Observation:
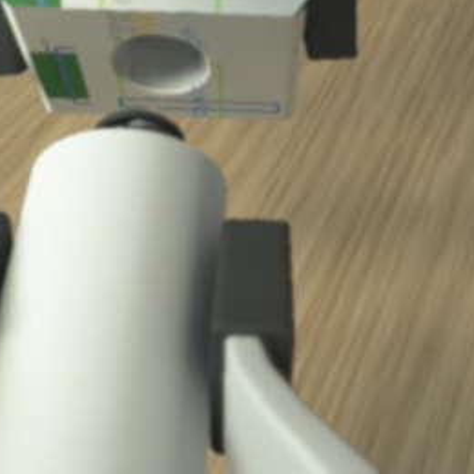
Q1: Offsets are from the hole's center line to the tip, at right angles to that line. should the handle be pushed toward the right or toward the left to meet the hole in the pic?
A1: toward the right

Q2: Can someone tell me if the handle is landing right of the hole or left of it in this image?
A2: It's landing left of it.

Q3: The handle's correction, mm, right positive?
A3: 1.6 mm

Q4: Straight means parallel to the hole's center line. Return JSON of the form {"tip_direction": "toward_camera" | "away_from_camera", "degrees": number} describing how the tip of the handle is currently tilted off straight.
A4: {"tip_direction": "away_from_camera", "degrees": 7}

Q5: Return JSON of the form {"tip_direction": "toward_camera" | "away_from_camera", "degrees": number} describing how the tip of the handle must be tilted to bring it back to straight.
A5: {"tip_direction": "toward_camera", "degrees": 7}

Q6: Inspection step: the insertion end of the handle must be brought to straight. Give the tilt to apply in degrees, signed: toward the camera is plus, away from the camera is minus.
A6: 7°
